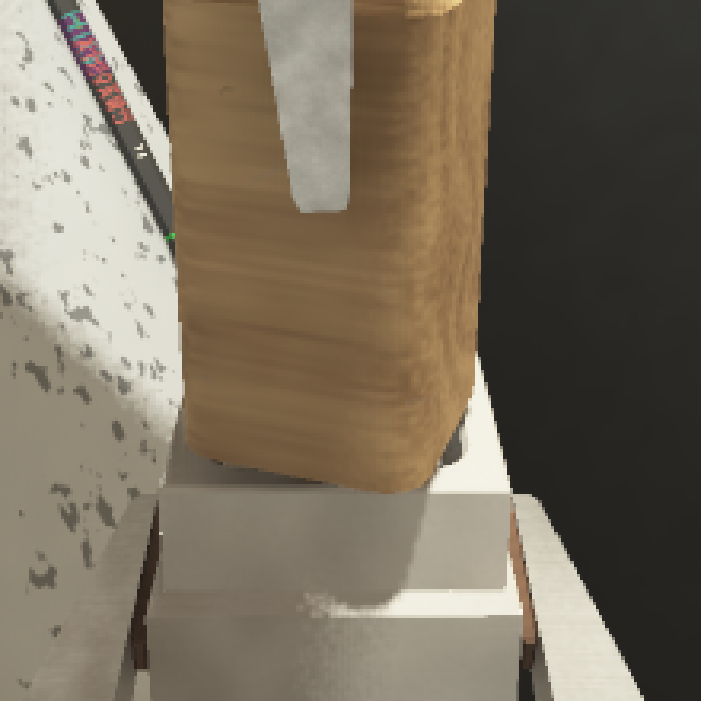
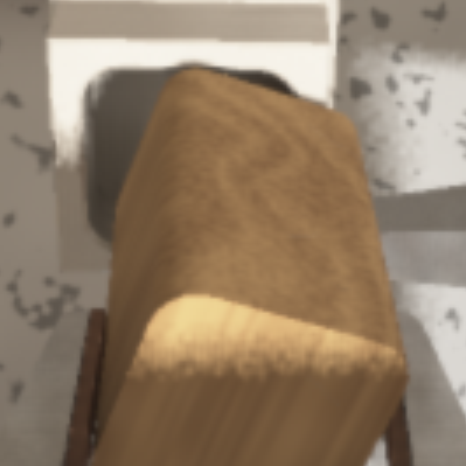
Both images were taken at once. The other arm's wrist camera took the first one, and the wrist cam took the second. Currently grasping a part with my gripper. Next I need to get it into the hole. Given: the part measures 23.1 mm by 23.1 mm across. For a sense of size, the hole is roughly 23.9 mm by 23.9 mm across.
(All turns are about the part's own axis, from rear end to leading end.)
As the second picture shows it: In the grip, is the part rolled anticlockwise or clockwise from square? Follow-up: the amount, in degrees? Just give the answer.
clockwise, 20 deg
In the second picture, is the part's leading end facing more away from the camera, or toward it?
away
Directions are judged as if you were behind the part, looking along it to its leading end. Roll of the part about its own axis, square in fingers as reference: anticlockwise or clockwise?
clockwise
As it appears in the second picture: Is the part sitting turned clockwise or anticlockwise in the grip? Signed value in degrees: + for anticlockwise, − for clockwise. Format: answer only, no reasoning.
-20
